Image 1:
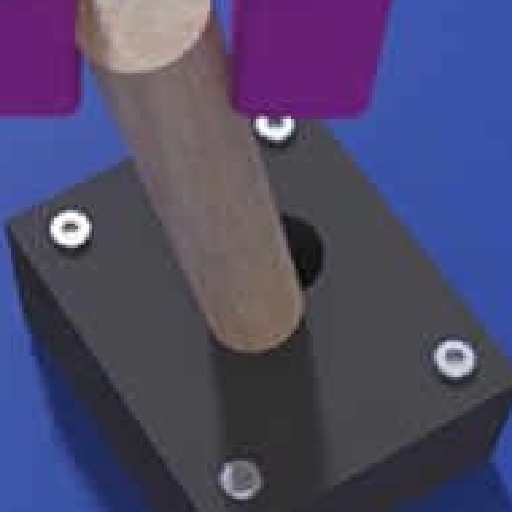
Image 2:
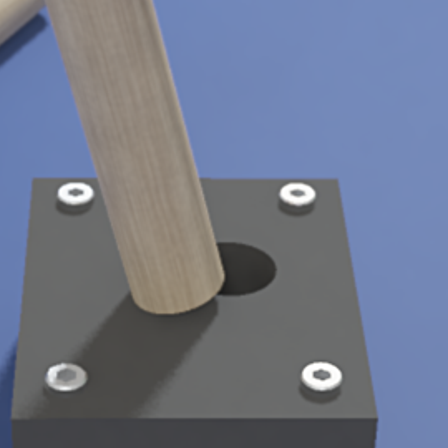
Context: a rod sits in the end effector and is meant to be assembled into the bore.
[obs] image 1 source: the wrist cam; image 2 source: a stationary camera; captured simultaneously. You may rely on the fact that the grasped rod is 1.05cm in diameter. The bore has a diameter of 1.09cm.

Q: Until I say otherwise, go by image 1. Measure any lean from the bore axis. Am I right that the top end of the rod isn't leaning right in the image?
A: Yes
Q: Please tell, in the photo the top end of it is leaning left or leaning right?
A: left
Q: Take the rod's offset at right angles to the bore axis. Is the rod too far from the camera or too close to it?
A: Too close to the camera, by 8 mm.
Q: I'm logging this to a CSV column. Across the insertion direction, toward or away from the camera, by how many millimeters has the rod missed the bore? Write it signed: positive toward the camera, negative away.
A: 8
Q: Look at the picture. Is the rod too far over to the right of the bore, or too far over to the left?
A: left
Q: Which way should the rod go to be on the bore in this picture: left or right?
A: right
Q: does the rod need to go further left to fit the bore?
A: no
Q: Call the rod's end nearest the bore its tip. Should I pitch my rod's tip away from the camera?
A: No.
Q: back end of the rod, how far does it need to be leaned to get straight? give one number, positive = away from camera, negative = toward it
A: +9°
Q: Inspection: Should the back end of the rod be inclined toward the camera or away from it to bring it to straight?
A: The back end should be inclined 9° away from the camera.
